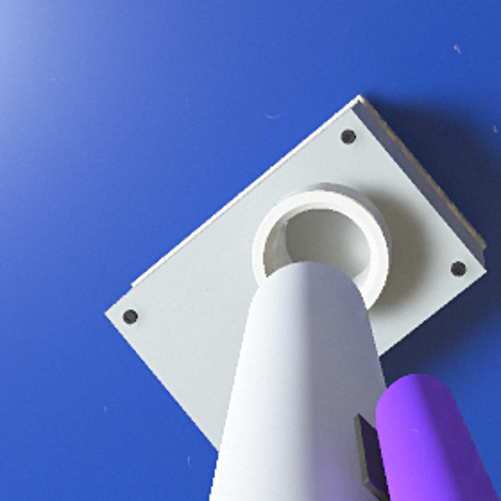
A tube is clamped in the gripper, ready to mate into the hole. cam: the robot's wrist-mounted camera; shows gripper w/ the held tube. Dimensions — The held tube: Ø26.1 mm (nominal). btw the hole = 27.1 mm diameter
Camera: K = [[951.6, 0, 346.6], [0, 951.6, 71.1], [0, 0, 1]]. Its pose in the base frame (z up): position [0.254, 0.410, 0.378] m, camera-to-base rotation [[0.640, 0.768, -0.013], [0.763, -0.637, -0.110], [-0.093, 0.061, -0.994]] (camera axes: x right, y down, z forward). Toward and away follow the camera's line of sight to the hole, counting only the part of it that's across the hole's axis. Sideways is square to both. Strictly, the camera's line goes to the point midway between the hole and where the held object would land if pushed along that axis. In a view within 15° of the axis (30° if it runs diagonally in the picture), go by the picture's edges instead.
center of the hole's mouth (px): (320, 259)
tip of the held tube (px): (308, 320)
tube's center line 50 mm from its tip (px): (309, 404)
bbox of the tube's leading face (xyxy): [248, 261, 367, 379]
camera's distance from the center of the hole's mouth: 25.9 cm
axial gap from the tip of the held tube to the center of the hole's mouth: 45 mm
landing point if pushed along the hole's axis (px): (330, 266)
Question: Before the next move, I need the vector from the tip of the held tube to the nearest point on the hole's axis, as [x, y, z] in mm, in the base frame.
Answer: [-3.1, -1.1, 0.0]
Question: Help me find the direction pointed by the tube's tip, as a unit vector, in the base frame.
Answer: [-0.06, -0.13, -0.99]
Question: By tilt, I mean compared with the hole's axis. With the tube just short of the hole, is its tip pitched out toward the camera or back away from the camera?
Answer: Back away from the camera
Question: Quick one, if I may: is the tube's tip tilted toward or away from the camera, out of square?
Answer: Away
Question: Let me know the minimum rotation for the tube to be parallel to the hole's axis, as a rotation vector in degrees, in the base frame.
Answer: [8, -3, 0]
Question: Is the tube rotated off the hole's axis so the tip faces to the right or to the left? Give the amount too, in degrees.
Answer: left, 6 degrees
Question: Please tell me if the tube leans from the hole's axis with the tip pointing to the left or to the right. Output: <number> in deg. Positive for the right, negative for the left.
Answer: -6
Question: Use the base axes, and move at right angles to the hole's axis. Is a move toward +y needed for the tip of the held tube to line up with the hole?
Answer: no
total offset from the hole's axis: 3 mm
